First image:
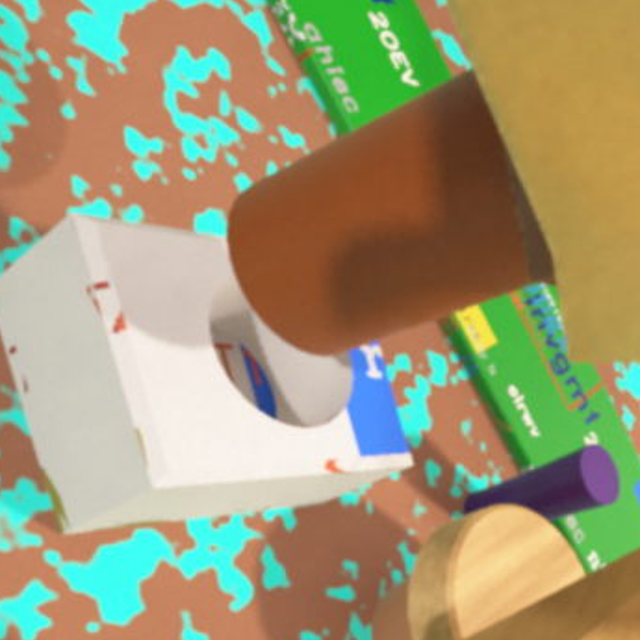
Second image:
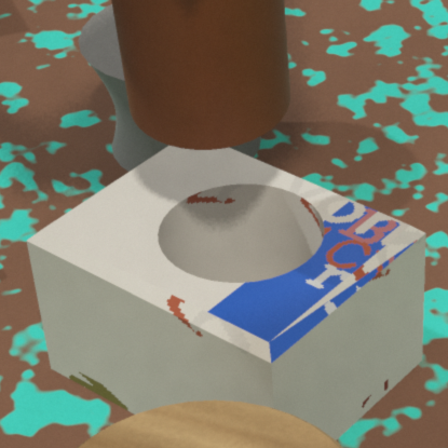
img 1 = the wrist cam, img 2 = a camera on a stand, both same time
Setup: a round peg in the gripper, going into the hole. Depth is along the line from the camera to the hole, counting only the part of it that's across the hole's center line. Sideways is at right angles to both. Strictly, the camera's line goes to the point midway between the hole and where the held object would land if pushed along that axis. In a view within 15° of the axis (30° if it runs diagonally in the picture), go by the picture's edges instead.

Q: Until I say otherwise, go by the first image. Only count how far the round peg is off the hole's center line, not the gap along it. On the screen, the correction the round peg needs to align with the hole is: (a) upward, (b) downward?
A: (b) downward
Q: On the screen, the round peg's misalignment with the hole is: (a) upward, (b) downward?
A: (a) upward
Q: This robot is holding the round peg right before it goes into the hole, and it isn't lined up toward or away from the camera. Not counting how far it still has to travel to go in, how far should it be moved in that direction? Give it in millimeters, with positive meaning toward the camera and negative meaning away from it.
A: -5.6 mm
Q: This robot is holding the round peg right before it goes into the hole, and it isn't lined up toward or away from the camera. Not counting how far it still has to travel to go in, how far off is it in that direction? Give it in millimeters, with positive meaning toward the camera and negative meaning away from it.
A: +5.6 mm
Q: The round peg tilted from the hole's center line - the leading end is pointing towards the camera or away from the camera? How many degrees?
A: 0°
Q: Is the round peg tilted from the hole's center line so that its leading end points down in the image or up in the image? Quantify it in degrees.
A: up, 6°
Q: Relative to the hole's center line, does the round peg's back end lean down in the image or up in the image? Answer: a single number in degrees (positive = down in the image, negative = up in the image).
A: 6
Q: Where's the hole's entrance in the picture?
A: (286, 349)
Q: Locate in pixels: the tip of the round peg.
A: (303, 270)
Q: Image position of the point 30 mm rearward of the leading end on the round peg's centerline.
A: (467, 198)
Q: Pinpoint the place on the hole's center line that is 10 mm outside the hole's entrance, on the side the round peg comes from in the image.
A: (325, 327)
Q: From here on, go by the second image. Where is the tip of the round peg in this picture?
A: (210, 98)
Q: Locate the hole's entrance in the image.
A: (241, 231)
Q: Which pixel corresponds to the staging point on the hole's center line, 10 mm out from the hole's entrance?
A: (237, 177)
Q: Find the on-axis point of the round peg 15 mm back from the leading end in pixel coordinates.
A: (200, 14)
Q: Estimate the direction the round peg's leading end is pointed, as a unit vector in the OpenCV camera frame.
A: [0.00, 0.67, 0.74]
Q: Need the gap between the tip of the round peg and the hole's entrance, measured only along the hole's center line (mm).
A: 18.2 mm
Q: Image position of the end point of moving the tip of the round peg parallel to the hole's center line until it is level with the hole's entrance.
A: (218, 198)
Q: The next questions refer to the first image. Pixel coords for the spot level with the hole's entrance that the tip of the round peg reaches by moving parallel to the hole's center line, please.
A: (229, 317)
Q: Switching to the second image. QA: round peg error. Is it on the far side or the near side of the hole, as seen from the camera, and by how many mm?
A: Far side, 9.3 mm
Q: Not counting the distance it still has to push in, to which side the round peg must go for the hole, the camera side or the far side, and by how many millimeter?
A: To the camera side, 9.3 mm.
